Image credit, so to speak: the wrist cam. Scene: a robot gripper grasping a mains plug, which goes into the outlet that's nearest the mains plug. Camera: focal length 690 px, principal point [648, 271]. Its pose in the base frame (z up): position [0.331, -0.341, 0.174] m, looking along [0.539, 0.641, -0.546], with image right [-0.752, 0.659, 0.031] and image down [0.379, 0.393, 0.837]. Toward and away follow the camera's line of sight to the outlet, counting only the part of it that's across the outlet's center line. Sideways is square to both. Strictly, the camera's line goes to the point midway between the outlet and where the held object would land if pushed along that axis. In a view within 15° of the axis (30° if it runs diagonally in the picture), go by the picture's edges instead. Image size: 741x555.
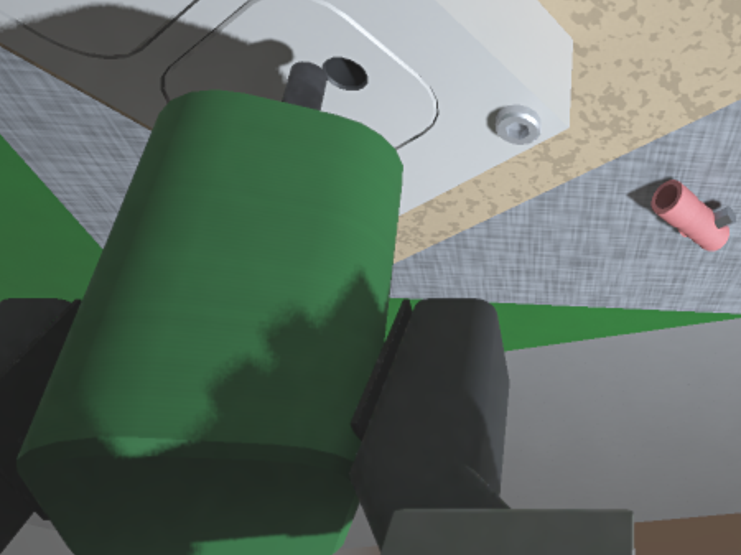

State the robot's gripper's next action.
Swing the mains plug's tail end 3° left and 4° away from the camera, pivoting on its leading end. Turn it 32° clockwise, as seen from its tail end. Move the mains plug 1.0 mm left and 3.3 mm away from the camera. Then slide it straight in.
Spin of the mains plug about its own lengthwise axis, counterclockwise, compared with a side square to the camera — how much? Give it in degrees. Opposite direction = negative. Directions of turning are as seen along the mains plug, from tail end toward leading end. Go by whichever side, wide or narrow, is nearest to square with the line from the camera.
5
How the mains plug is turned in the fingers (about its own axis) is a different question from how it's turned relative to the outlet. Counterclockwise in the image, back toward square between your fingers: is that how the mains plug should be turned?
Yes
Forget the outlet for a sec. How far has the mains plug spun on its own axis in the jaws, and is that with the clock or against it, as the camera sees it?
25 degrees with the clock
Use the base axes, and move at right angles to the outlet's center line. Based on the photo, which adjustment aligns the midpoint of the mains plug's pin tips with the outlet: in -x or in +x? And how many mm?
+x, 3.5 mm
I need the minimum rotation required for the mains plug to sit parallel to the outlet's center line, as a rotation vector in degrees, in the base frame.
[2, 5, 0]
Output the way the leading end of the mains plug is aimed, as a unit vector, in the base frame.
[0.08, -0.04, -1.00]
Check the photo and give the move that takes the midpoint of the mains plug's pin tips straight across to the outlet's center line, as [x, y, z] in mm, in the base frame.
[3.5, -0.1, 0.0]
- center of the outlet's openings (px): [303, 102]
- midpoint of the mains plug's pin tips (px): [304, 124]
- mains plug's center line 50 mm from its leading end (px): [221, 477]
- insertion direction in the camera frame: [-0.03, -0.84, 0.55]
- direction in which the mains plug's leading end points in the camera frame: [-0.12, -0.82, 0.56]
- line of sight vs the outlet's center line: 48°
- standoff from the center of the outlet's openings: 6.7 mm
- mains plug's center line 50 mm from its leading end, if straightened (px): [184, 484]
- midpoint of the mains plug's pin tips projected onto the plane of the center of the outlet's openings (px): [315, 91]
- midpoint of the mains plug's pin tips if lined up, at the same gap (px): [292, 135]
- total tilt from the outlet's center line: 5°
